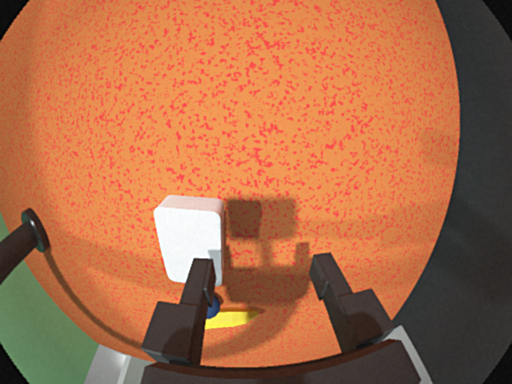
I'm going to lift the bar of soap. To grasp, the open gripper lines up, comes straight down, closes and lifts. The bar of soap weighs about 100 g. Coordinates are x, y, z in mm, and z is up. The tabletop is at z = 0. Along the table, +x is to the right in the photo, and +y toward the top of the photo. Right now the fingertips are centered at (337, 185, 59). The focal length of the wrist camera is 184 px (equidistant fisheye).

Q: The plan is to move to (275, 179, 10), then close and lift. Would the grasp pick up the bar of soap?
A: Yes.

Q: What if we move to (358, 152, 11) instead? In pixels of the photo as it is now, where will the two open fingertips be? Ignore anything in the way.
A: (246, 258) and (311, 254)

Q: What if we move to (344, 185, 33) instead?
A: (227, 244) and (309, 241)

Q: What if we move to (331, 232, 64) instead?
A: (192, 210) and (316, 207)

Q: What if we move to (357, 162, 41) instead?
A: (245, 272) and (322, 266)

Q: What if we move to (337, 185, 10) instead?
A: (222, 229) and (295, 227)

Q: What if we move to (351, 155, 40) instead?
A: (238, 276) and (313, 271)

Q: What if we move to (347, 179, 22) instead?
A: (233, 243) and (308, 239)

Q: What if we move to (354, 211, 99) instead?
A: (236, 290) and (372, 273)
